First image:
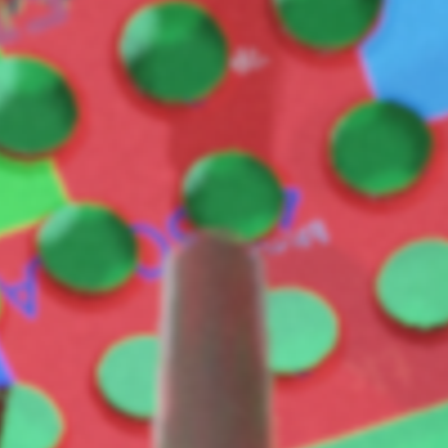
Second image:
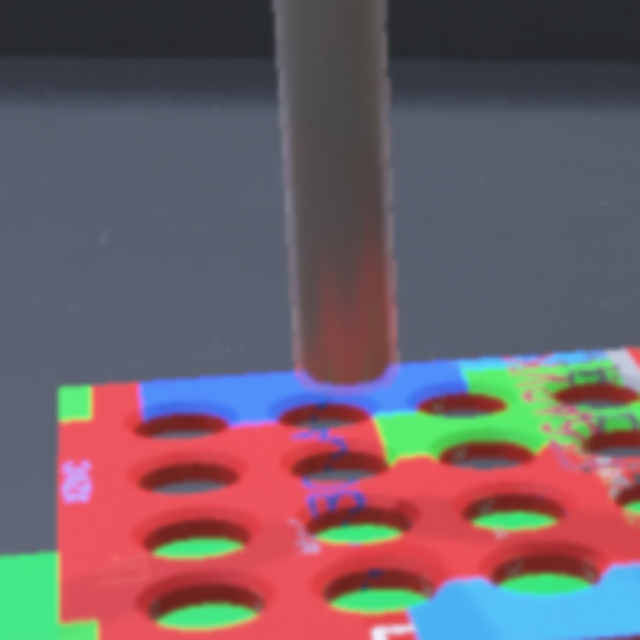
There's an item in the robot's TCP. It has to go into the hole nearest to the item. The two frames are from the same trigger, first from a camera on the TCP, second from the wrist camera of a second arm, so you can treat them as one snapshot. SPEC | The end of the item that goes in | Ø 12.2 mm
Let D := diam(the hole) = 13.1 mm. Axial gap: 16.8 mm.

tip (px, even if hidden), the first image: x=214, y=273
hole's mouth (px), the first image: x=234, y=205
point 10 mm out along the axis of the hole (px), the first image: x=235, y=239
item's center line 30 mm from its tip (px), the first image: x=215, y=396
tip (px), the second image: x=347, y=379
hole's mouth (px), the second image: x=357, y=517
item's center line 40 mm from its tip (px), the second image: x=331, y=43
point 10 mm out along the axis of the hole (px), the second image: x=354, y=440
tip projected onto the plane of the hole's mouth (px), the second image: x=353, y=509
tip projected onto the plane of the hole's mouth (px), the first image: x=214, y=214
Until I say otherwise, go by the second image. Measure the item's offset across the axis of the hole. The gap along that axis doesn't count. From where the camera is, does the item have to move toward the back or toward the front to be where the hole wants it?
front
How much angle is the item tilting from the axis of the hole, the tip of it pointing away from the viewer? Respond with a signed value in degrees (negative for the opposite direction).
0
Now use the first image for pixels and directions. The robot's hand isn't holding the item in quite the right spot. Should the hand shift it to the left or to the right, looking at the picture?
It should shift it to the right.
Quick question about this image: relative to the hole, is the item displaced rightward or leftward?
It's displaced leftward.
